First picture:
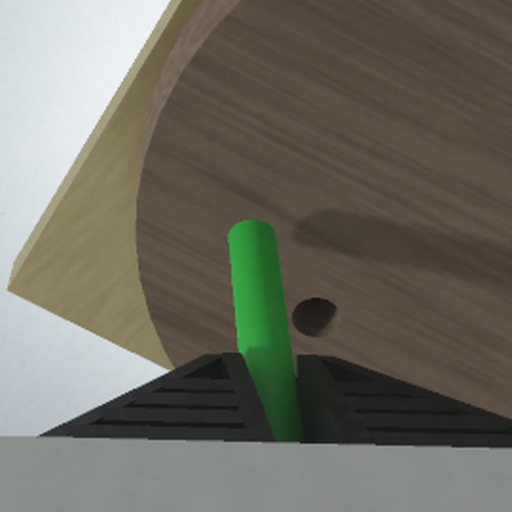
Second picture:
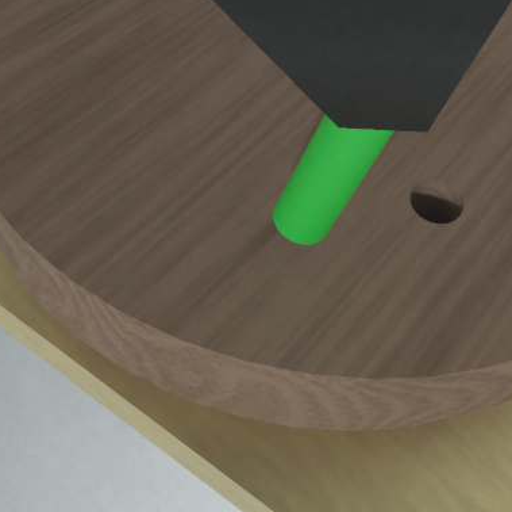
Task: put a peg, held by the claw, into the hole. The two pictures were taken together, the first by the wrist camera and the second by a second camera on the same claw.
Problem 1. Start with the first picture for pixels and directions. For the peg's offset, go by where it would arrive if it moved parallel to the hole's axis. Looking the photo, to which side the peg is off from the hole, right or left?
Left
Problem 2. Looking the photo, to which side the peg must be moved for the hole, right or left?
Right
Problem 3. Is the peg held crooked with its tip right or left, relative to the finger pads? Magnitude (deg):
0.0 degrees
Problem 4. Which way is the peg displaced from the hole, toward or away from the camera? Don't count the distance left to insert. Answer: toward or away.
toward
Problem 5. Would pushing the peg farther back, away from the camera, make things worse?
No
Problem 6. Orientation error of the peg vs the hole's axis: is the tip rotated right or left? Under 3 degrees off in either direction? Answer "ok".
ok
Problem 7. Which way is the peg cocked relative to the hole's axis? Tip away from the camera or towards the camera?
towards
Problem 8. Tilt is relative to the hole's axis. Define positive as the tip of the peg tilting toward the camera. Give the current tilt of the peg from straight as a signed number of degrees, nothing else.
13.5
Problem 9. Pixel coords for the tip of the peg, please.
(252, 236)
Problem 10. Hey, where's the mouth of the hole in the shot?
(316, 317)
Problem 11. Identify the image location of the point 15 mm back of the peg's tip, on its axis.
(264, 342)
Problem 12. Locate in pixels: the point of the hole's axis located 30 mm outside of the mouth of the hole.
(346, 508)
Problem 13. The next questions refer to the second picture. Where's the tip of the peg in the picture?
(301, 220)
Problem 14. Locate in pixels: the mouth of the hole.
(436, 201)
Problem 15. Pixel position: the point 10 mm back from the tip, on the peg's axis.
(340, 154)
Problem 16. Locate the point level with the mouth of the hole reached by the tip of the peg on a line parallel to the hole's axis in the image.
(297, 241)
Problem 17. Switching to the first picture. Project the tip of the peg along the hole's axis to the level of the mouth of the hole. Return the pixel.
(250, 219)
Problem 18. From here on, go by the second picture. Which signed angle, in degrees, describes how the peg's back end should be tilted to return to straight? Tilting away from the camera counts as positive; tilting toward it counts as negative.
-4.2°
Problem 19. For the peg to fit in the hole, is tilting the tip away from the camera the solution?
Yes
